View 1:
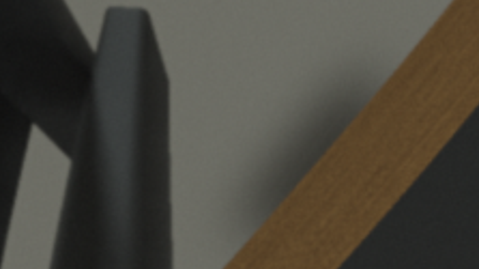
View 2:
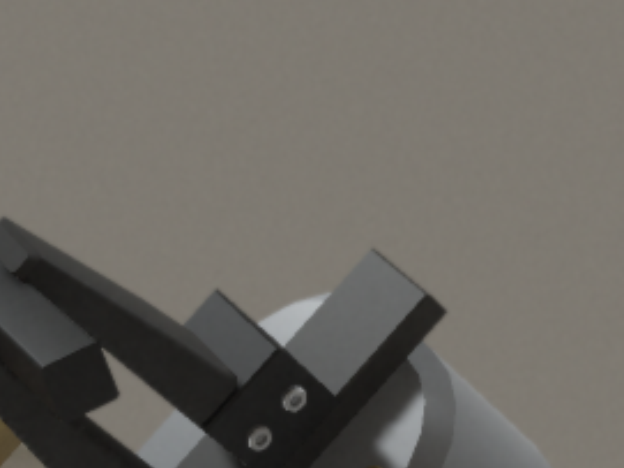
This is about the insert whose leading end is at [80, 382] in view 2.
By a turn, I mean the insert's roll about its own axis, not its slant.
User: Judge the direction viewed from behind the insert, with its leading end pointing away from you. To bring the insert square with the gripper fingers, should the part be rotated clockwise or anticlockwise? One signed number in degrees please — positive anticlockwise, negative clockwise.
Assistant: -26
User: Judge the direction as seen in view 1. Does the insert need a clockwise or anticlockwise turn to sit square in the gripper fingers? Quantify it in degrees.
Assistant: clockwise, 26 degrees
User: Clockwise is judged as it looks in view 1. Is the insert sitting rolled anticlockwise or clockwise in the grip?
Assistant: anticlockwise
